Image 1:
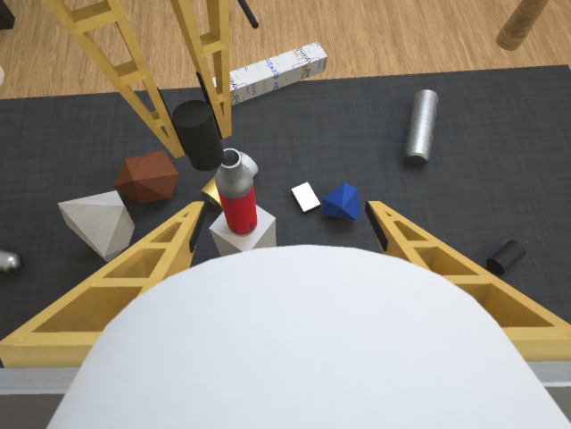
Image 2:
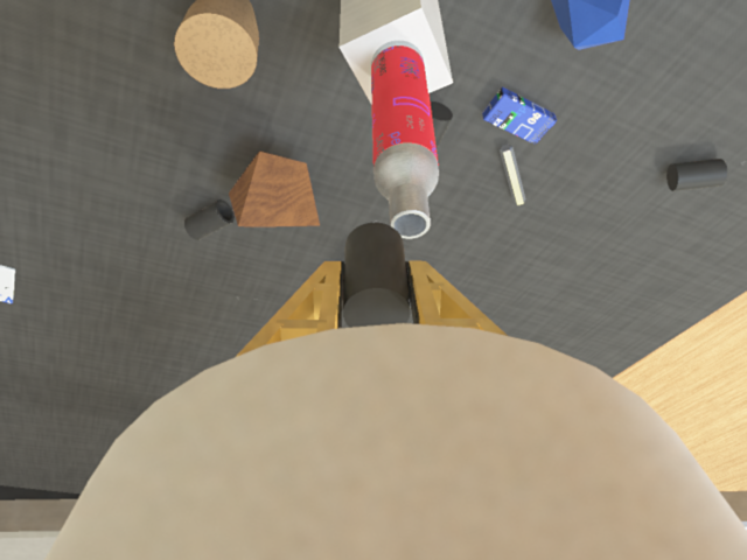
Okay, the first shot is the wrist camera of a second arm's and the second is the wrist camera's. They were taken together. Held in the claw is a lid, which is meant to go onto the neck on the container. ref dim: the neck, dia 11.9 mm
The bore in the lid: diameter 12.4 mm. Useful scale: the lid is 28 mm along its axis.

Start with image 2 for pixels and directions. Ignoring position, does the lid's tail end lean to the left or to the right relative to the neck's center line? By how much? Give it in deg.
1° right

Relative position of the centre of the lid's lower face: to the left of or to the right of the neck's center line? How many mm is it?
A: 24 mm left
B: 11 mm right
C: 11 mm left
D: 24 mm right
C

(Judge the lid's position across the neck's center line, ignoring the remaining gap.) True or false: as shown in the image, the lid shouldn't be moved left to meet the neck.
True

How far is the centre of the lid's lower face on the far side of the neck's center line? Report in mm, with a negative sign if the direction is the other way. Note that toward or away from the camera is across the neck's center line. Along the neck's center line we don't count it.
-1

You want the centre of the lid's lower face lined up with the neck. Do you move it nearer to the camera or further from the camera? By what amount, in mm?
1 mm further

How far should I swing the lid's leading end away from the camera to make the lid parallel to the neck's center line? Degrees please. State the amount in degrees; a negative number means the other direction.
-11
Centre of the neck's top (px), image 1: (229, 157)
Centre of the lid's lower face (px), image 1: (207, 158)
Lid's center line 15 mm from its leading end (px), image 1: (199, 135)
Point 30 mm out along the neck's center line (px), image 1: (222, 121)
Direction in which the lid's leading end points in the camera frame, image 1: [0.07, 0.55, 0.83]
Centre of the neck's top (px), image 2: (410, 225)
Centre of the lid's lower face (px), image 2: (374, 245)
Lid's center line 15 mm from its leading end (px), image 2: (375, 279)
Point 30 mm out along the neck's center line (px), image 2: (416, 308)
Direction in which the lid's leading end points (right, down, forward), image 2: [-0.02, -0.64, 0.77]
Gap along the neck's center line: 8 mm
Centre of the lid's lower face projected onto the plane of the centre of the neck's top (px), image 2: (374, 225)
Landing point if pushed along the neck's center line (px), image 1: (210, 166)

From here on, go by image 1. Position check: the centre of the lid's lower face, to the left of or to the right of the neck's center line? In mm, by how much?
10 mm left

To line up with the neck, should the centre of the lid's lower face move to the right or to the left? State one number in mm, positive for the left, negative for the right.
-10
